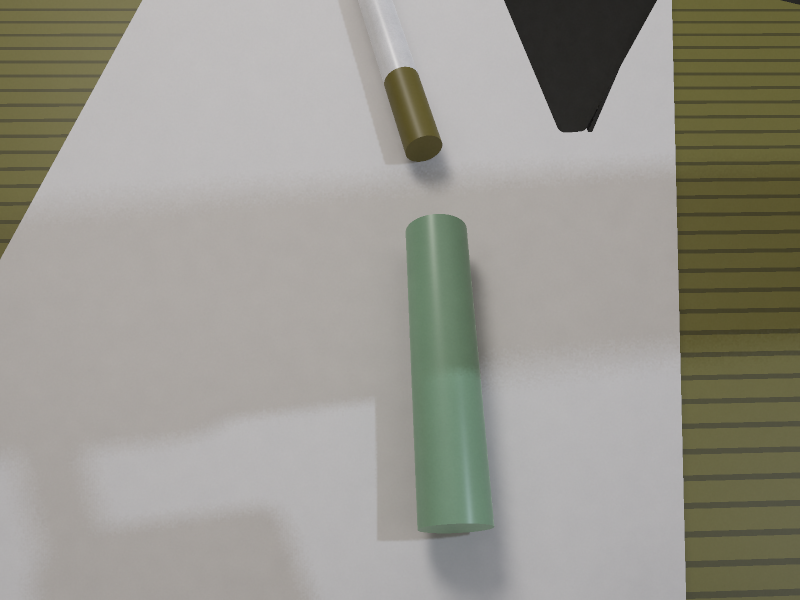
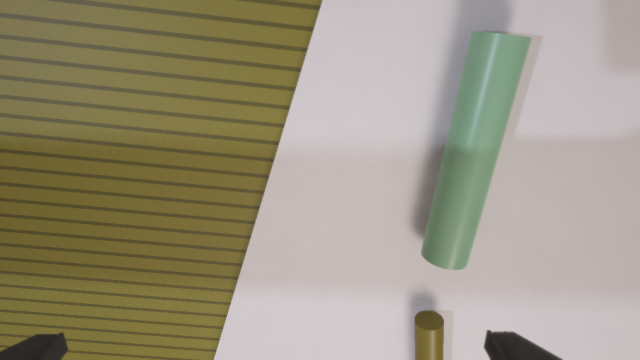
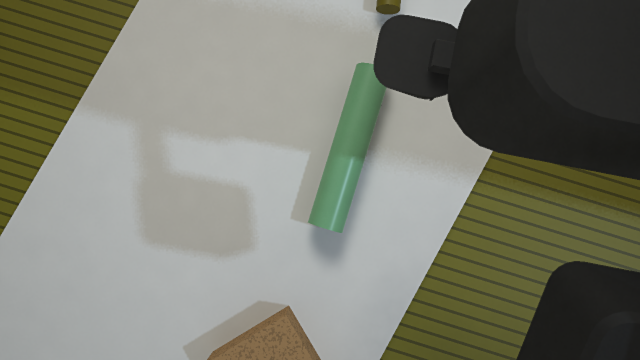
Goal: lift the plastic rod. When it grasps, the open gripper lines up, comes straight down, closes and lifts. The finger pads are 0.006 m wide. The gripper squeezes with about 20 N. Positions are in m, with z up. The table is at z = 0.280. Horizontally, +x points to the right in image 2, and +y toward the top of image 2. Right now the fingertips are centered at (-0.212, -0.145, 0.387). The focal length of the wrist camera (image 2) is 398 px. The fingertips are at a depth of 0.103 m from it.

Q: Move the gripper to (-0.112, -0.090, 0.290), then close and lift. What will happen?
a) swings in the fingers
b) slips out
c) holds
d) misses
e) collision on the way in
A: c
